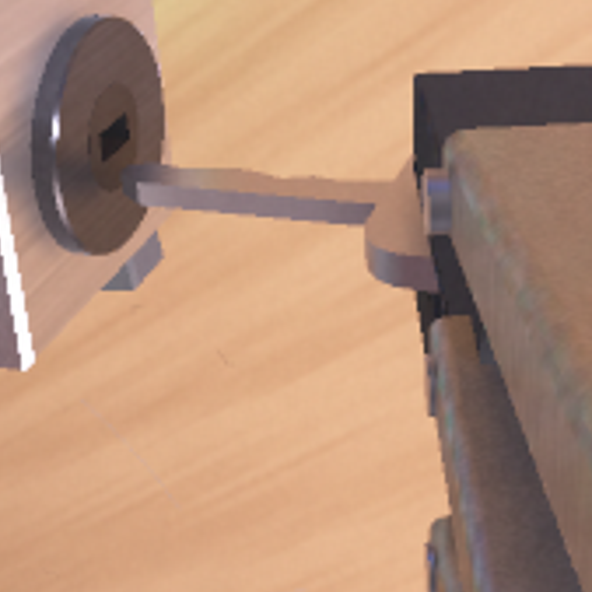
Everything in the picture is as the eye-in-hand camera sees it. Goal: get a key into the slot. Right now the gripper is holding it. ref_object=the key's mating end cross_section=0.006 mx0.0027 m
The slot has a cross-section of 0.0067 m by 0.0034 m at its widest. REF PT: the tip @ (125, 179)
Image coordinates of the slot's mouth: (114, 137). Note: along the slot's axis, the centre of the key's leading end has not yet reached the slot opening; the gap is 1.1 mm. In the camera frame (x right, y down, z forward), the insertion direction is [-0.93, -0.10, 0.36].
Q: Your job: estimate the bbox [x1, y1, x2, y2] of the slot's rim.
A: [98, 111, 129, 164]
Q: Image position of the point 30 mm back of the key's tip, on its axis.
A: (385, 203)
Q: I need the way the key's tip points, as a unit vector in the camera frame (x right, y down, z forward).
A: [-0.93, -0.09, 0.37]
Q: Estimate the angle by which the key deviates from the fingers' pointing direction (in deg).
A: 68°
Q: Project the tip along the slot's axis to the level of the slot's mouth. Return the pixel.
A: (116, 178)
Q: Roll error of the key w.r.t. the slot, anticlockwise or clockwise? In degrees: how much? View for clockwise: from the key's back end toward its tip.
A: Unclear from this view: somewhere between 6° clockwise and 24° anticlockwise. A closer look or another angle would help.
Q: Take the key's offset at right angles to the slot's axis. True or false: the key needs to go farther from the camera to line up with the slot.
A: False
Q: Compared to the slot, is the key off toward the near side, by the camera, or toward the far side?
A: Toward the far side, 1 mm.
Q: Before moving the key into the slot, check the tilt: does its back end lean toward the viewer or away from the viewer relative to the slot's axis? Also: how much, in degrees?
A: 0°
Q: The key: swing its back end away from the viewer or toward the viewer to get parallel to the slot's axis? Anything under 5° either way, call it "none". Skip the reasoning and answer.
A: none
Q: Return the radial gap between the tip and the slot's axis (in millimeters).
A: 5 mm
